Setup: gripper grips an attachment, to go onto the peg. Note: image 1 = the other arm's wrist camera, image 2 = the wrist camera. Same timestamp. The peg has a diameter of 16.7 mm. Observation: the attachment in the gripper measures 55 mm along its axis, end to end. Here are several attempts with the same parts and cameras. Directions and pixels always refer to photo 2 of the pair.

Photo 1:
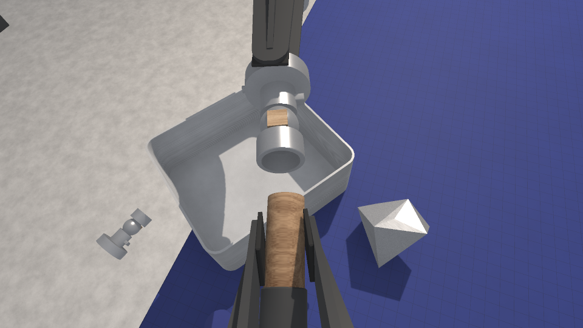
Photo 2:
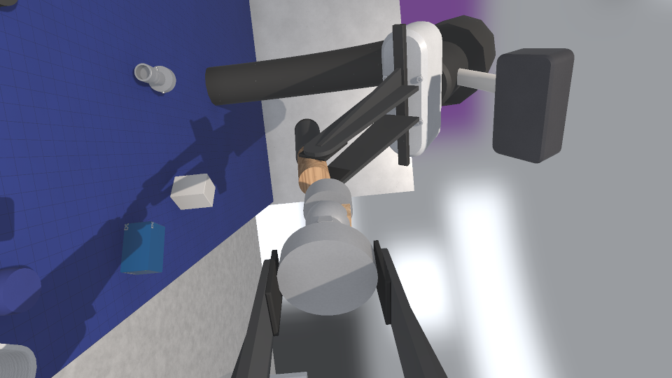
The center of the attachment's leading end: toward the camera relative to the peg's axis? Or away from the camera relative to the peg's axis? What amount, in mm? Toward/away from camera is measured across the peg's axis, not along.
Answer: Away, 2.7 mm
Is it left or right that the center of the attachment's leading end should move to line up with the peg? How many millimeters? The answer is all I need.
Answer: Left, 5.1 mm
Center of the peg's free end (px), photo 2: (314, 182)

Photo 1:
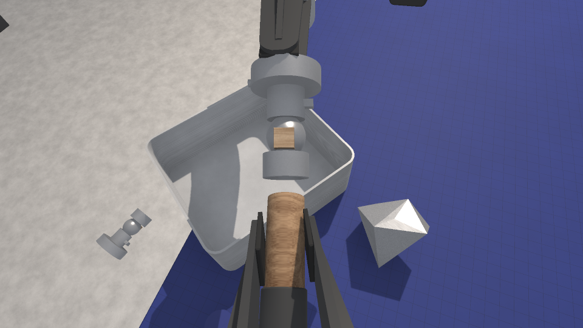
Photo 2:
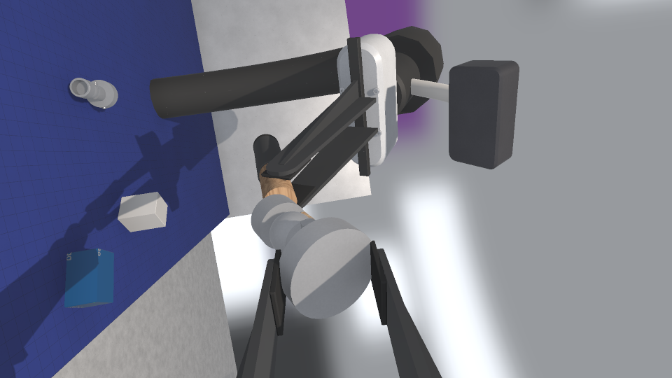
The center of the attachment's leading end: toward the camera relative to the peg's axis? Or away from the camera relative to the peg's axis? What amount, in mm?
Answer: Away, 0.6 mm
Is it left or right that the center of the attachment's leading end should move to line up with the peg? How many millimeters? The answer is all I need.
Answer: Right, 4.7 mm
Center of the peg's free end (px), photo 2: (280, 202)

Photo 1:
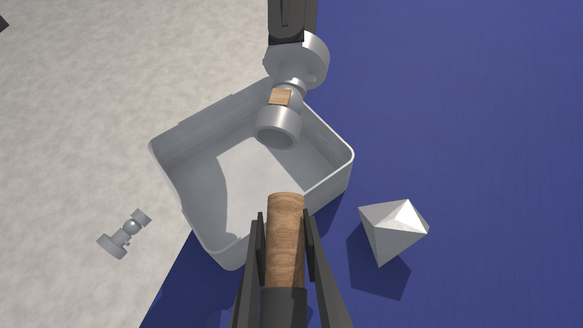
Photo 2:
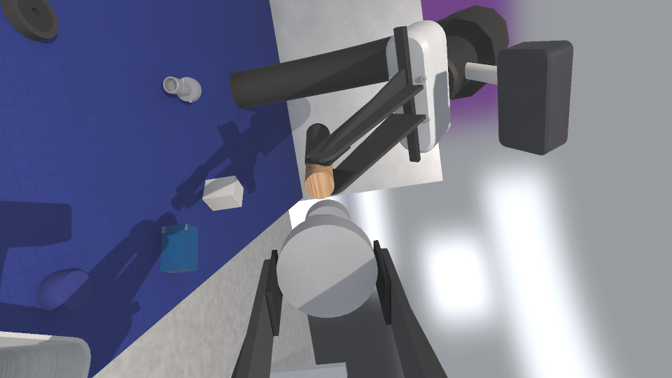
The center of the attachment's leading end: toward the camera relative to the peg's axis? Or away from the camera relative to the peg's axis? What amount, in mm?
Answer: Away, 5.5 mm
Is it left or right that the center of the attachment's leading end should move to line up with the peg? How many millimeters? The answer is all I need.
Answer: Left, 3.6 mm
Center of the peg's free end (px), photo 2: (319, 186)
